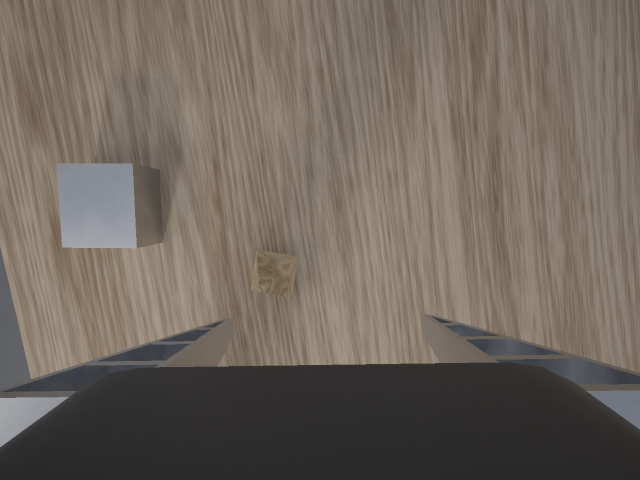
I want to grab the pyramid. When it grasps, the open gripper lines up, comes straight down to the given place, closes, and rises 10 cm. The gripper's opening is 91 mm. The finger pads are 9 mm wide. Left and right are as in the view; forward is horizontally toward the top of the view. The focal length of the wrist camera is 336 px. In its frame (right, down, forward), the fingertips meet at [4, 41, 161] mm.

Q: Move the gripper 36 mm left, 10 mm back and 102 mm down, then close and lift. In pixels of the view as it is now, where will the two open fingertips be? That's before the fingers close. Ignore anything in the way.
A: [225, 293] and [340, 290]

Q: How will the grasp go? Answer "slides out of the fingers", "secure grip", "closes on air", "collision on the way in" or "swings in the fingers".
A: secure grip
